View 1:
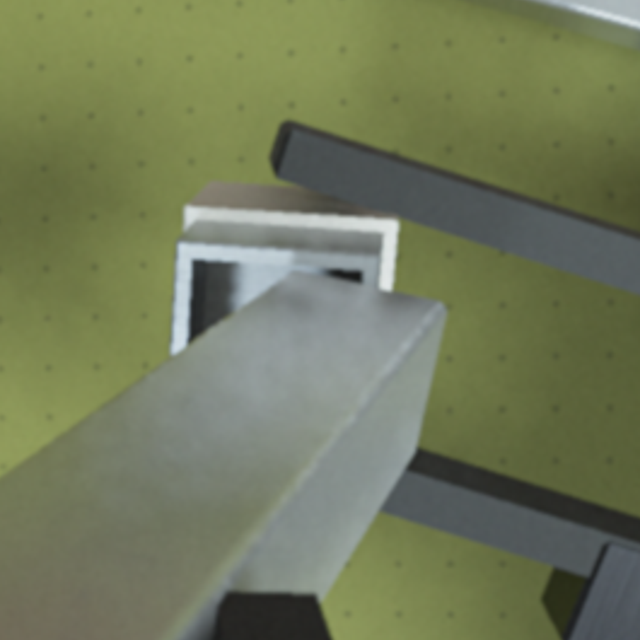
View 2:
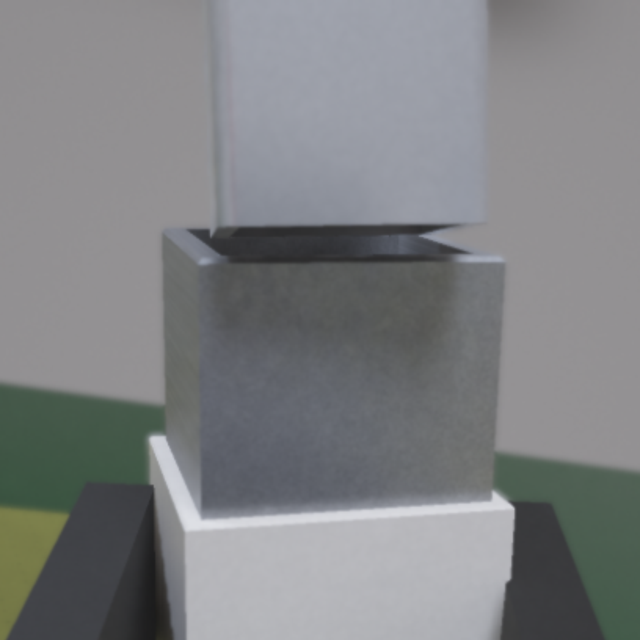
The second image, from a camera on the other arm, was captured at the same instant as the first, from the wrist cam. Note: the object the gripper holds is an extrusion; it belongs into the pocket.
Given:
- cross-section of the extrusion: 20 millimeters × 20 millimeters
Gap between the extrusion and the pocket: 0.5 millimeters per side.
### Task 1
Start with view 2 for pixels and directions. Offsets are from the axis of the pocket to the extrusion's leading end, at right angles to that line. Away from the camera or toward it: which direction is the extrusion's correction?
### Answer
Away from the camera.
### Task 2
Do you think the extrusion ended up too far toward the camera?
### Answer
Yes
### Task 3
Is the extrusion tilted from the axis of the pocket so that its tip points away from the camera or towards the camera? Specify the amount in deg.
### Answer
8 deg towards
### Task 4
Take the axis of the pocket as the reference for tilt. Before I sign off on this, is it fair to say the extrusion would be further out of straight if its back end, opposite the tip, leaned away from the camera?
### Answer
Yes
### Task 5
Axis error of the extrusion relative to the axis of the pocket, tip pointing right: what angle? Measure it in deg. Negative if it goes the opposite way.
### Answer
2
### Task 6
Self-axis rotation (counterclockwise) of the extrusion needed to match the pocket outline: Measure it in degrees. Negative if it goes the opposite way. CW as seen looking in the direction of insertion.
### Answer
7
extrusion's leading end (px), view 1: (350, 365)
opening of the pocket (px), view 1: (270, 348)
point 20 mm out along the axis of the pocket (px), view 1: (257, 382)
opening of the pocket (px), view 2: (320, 240)
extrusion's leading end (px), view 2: (339, 231)
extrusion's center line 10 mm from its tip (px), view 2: (336, 102)
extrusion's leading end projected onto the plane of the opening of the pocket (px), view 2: (338, 253)
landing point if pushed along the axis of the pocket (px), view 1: (350, 362)
